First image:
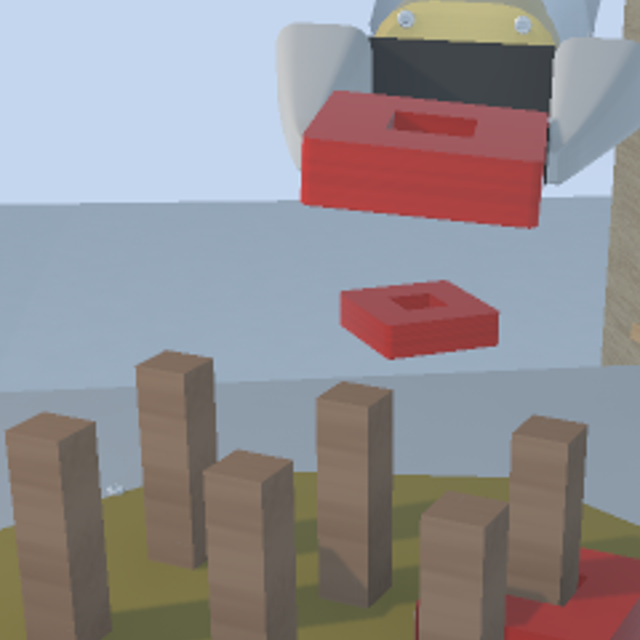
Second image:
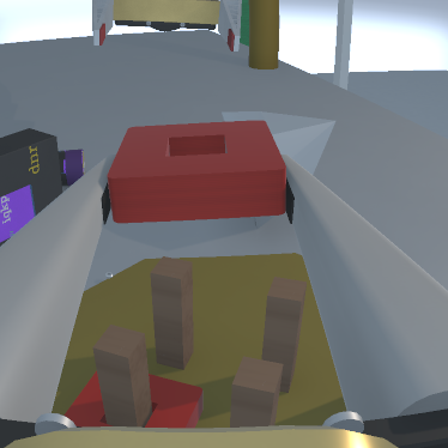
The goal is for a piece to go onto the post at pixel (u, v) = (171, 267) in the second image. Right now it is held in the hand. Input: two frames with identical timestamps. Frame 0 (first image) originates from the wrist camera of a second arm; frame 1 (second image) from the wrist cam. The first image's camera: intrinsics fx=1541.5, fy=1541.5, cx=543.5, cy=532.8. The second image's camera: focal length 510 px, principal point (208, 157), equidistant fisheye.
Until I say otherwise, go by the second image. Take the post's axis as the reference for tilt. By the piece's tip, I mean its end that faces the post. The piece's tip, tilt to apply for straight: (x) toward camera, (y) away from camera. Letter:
y
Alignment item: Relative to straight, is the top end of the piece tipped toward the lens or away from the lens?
The top end is tipped 2° away from the lens.
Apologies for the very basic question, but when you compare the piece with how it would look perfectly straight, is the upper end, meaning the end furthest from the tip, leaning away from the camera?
Yes
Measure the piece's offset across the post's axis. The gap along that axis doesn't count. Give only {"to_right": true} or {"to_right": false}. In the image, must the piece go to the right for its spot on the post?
{"to_right": false}
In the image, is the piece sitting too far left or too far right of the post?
Right
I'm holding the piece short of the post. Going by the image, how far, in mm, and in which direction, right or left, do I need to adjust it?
11 mm, left
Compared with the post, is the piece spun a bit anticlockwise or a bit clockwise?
anticlockwise
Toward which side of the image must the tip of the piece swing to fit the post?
Left
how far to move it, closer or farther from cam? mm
farther, 42 mm
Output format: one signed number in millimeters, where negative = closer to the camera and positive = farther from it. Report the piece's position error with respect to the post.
-42
